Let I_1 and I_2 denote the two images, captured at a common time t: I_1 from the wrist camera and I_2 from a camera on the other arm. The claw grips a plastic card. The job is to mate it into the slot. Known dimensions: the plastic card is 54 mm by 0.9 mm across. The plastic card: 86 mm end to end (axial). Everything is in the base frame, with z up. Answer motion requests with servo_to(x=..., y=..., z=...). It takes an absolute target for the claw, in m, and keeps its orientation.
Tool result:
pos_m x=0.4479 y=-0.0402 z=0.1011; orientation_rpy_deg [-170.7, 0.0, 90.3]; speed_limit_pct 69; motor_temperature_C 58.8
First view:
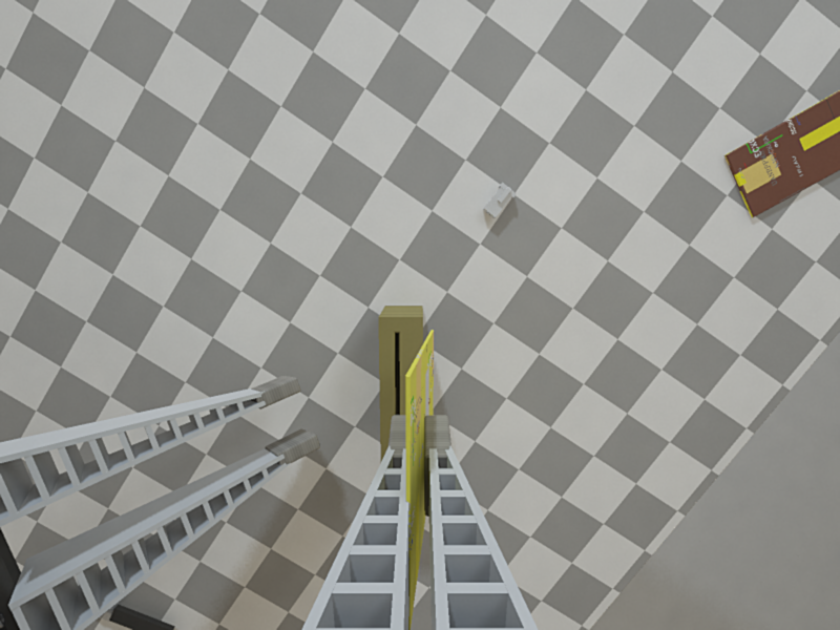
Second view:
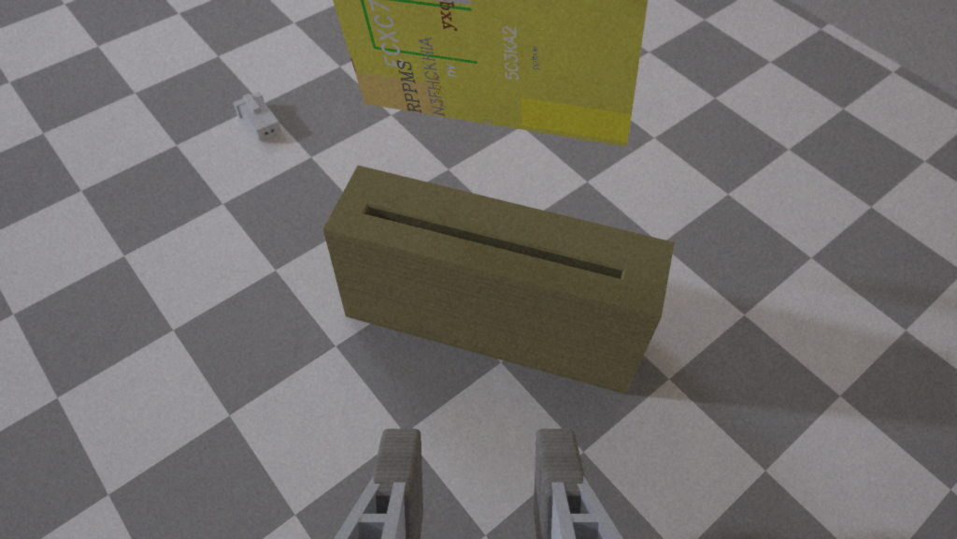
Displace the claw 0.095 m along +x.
servo_to(x=0.5429, y=-0.0402, z=0.1011)
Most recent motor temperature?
58.8 C
